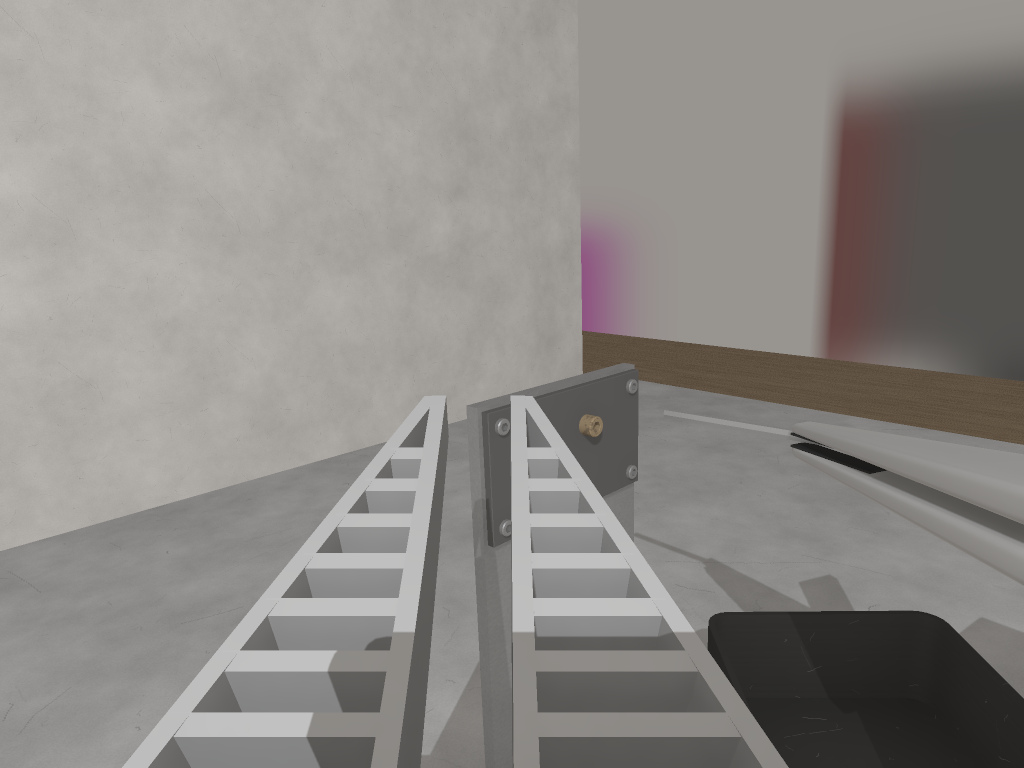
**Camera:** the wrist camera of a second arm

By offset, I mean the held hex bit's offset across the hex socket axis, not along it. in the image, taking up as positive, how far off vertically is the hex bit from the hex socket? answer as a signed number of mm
+10.2 mm
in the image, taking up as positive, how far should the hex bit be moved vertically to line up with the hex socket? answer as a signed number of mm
-10.2 mm
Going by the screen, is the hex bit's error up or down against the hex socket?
The error is up on the screen.
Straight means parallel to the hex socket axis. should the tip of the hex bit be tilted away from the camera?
no
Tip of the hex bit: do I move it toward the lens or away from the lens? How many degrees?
Toward the lens, 6°
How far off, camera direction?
23.6 mm too far from the camera.
